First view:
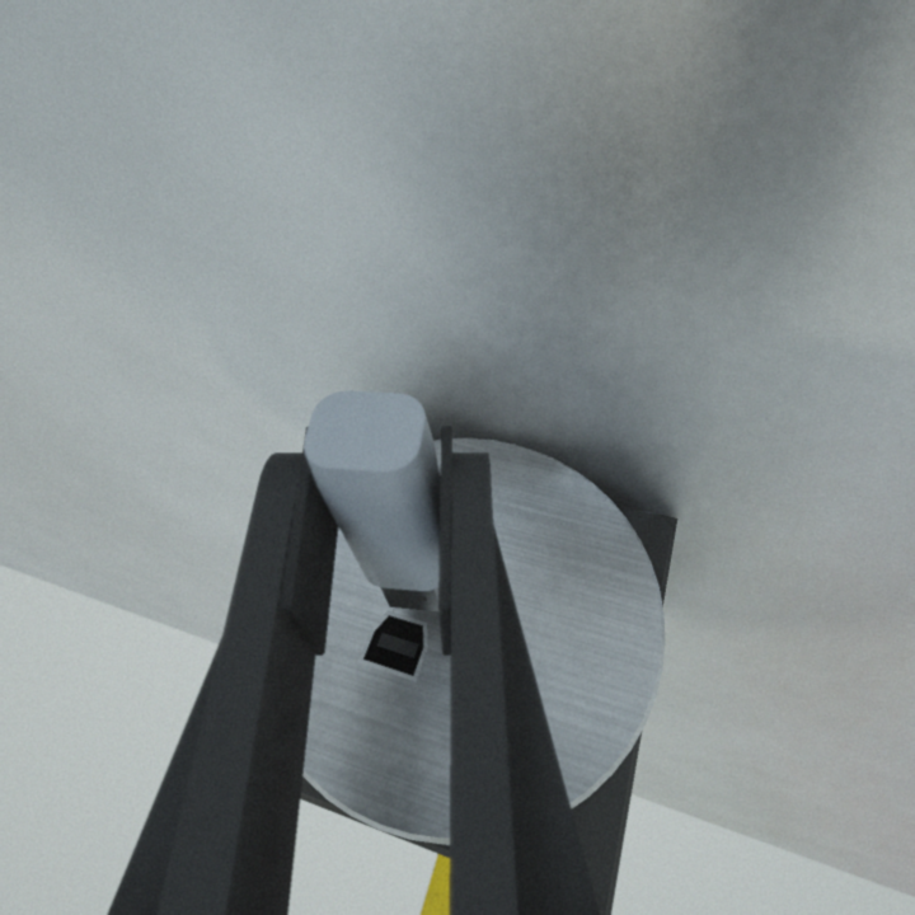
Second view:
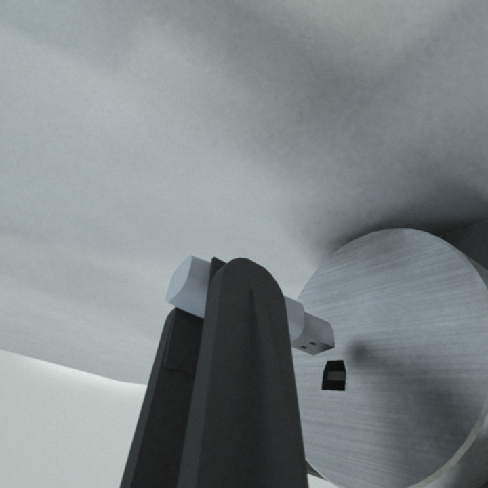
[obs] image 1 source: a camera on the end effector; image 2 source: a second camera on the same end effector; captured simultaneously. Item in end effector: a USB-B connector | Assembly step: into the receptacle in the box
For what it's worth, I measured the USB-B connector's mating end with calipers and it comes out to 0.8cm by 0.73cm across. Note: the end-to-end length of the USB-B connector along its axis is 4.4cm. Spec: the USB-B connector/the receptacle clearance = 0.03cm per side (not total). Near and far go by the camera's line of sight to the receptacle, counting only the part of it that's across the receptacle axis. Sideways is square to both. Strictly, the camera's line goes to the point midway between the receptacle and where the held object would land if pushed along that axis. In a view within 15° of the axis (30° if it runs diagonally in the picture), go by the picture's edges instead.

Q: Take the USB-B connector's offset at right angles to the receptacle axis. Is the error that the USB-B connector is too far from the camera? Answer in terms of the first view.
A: Yes

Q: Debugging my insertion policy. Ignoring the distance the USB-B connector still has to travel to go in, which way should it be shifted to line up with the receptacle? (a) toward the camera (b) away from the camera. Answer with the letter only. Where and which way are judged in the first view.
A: a

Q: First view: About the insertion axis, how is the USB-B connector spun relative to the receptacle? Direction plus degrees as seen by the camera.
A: CCW 12°

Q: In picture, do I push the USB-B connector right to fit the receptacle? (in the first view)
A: No
